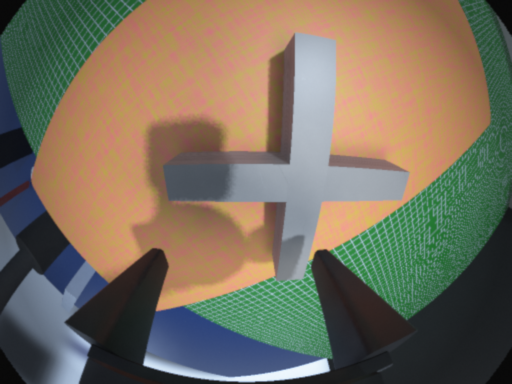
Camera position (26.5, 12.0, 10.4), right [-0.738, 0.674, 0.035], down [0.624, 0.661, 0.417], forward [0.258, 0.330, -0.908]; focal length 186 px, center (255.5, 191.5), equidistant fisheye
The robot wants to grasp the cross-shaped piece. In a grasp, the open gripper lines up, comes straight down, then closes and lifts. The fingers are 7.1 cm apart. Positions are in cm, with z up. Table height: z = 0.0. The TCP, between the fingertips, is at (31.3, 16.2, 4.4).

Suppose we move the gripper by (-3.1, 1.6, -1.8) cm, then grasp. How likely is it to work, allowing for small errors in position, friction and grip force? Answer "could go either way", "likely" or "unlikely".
could go either way

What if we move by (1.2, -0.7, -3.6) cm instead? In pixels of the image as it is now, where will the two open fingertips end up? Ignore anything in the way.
(167, 222) and (275, 223)

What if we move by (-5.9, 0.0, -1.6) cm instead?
(253, 166) and (386, 171)

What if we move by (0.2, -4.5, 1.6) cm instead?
(76, 215) and (242, 225)

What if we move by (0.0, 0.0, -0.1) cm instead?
(166, 257) and (312, 258)

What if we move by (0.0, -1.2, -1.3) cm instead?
(157, 228) and (294, 230)

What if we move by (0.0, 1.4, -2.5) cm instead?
(197, 242) and (313, 241)

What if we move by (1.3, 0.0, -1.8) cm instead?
(166, 246) and (285, 248)
